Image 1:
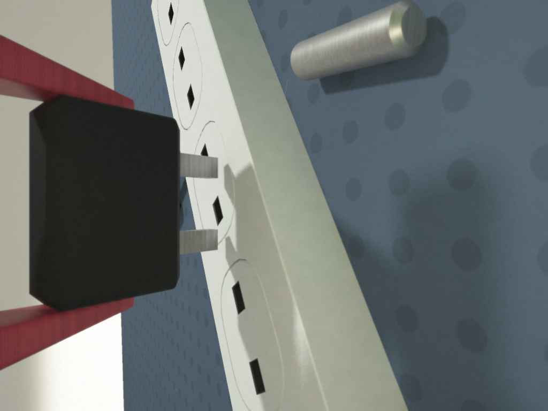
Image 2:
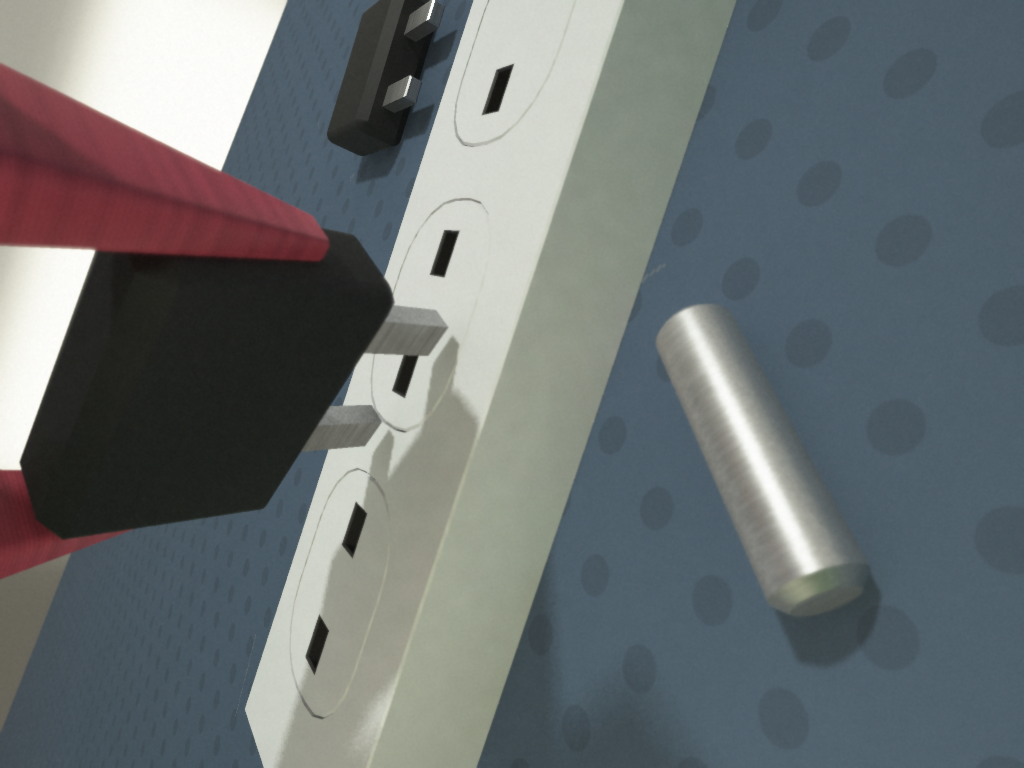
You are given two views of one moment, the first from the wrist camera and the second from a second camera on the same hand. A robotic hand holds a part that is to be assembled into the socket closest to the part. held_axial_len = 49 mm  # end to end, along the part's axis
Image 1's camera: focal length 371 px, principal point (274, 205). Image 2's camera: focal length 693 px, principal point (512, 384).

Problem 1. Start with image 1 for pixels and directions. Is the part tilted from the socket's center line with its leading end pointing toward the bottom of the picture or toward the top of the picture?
Down
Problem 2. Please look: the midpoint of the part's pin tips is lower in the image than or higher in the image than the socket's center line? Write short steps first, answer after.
Leading end at (214, 203), socket at (211, 183)
Gap along the axis ≈ 3.3 mm
Pushed straight in, it lands at (224, 203)
Its miss has a component of 20.4 px toward the bottom of the picture
Scale that way ≈ 3.03 px/mm
Offset = 20.4 / 3.03 = 6.7 mm
Answer: Lower
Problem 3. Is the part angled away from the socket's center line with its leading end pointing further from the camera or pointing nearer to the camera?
Further
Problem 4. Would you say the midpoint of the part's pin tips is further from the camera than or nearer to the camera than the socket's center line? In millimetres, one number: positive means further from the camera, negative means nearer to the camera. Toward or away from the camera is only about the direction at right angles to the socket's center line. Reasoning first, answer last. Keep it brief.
Image 1: leading end at (214, 203), socket at (211, 183)
Image 2: leading end at (401, 381), socket at (424, 312)
Let g be the gap along the axis, d the offset away from image 1's camera, and s the offset downward in image 1
s ≈ 6.7 mm
In image 1 it looks -1.1 mm out along the axis: 0.94 g + 0.34 d - 0.01 s = -1.1
In image 2 it looks 12.1 mm across the axis (down is positive): -0.52 d + 0.85 s = 12.1
Solving: g = 3.4 mm, d = -12.3 mm
Answer: -12.3
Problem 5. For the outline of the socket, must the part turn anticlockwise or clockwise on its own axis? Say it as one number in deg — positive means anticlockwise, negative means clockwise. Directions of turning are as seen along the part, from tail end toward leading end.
+32
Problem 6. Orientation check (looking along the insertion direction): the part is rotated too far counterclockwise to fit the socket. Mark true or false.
False
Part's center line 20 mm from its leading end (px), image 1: (158, 203)
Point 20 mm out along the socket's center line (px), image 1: (151, 182)
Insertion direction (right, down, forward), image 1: [0.87, -0.02, 0.50]
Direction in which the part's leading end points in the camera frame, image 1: [0.63, 0.00, 0.77]
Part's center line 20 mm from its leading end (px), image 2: (296, 381)
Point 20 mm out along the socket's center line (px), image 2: (316, 275)
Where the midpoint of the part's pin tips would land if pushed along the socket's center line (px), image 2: (418, 386)
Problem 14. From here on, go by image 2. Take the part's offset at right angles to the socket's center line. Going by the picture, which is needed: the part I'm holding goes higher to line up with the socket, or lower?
higher
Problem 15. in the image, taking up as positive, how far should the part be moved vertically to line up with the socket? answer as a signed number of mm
+12.4 mm
